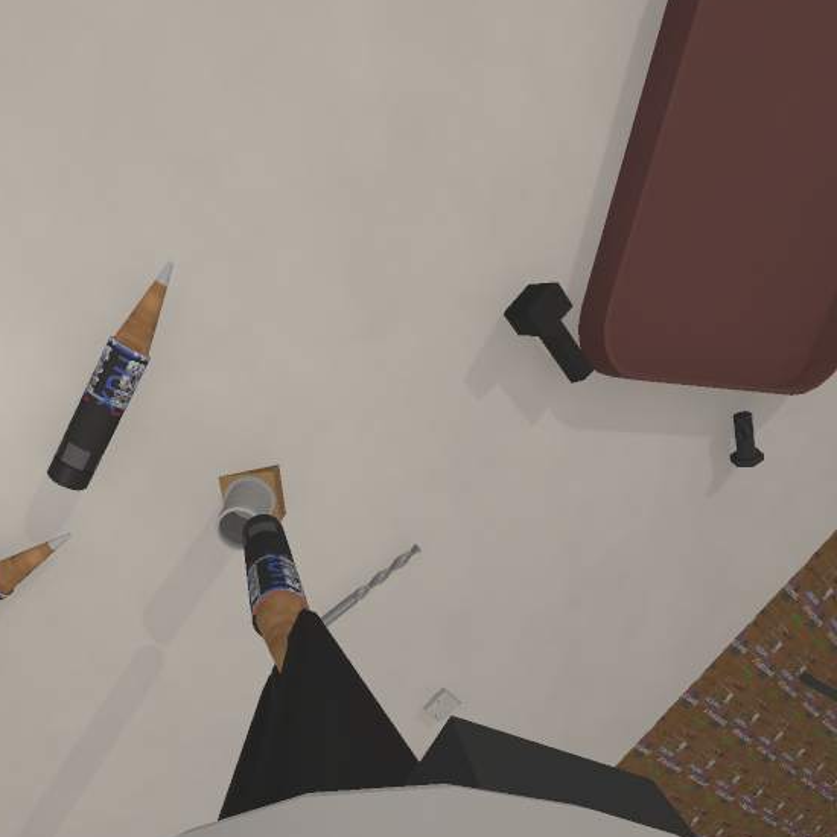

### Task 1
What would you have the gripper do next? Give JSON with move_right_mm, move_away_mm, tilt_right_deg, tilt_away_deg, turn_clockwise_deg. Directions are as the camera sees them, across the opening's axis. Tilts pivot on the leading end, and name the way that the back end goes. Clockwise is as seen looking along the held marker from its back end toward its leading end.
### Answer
{"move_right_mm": -8.8, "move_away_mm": 5.2, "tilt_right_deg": -10, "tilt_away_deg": 7, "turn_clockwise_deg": 0}
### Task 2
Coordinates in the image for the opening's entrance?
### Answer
(239, 530)
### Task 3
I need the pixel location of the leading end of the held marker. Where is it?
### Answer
(262, 532)
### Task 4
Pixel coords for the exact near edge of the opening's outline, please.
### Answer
(244, 511)
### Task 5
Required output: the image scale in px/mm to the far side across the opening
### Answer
2.3
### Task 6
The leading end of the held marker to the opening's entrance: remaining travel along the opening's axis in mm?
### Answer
6 mm
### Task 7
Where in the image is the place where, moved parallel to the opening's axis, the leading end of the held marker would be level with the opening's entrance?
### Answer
(264, 525)
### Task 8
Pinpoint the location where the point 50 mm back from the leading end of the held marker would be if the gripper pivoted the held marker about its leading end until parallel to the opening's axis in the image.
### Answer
(242, 613)
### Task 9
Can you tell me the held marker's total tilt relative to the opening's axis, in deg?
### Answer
12°
